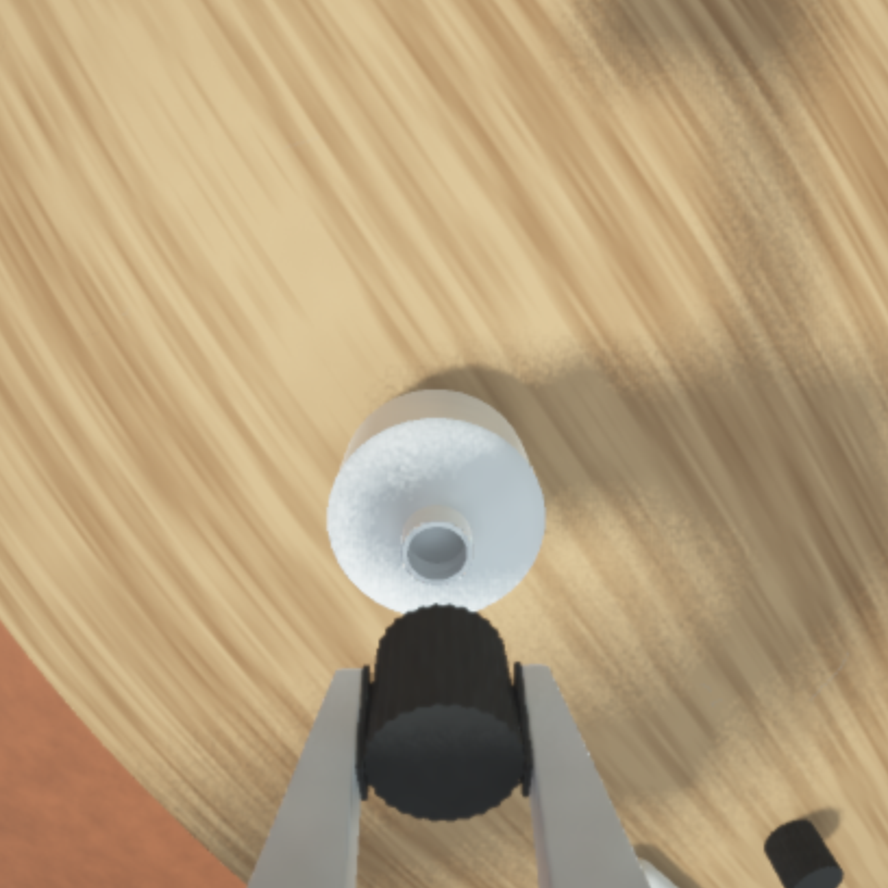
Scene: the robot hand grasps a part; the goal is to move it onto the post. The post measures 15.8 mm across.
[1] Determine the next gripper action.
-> It's lined up and straight, so push it straight on.
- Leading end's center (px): (441, 658)
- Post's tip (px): (437, 553)
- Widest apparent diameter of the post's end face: 73 px
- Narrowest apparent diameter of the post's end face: 65 px
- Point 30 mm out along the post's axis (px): (438, 618)
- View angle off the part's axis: 31 degrees
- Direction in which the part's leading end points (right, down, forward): [-0.02, -0.02, 1.00]
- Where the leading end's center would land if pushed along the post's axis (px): (438, 554)
